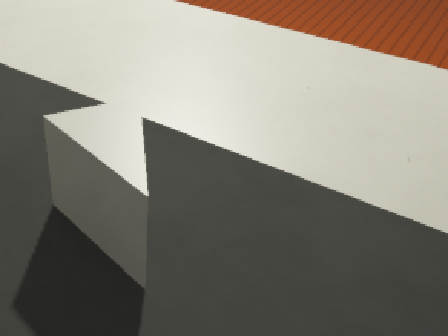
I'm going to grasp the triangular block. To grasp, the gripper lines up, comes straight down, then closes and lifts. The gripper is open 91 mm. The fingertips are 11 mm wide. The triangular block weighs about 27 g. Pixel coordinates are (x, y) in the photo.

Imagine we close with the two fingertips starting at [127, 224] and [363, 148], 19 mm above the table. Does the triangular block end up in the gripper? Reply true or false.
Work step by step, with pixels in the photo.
Way in: a finger hits the triangular block at [134, 187].
Answer: false
